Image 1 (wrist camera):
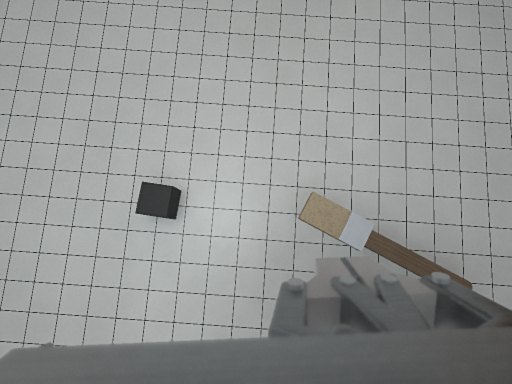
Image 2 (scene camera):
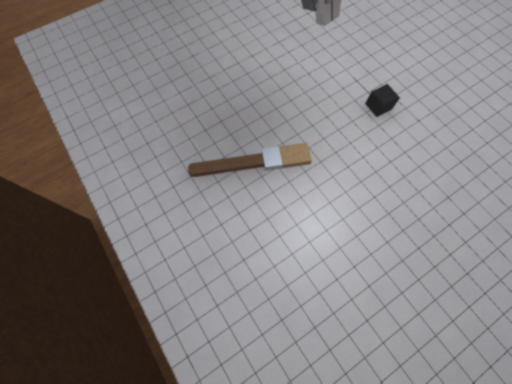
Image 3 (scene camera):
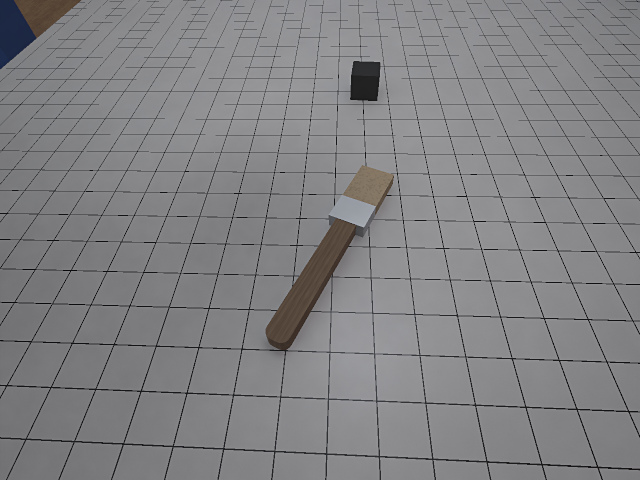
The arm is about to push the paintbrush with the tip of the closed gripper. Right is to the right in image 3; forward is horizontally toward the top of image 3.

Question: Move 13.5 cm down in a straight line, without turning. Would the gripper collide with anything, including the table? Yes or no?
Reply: No
